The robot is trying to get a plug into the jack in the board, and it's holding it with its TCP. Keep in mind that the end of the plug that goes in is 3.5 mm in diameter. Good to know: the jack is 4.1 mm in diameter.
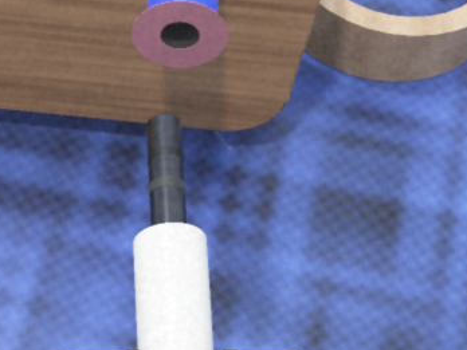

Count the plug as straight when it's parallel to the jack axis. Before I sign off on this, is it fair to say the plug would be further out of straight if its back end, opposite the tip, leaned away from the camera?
Yes
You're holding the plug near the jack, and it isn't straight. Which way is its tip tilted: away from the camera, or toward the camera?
toward
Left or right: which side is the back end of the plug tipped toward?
Right
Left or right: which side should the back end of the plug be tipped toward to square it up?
Left
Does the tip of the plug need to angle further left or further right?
Further right
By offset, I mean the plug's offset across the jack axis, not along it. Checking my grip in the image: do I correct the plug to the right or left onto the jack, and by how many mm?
Right, 0.9 mm
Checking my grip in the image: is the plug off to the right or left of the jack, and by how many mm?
Left, 0.9 mm
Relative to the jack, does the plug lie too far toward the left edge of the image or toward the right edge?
It lies too far toward the left edge.
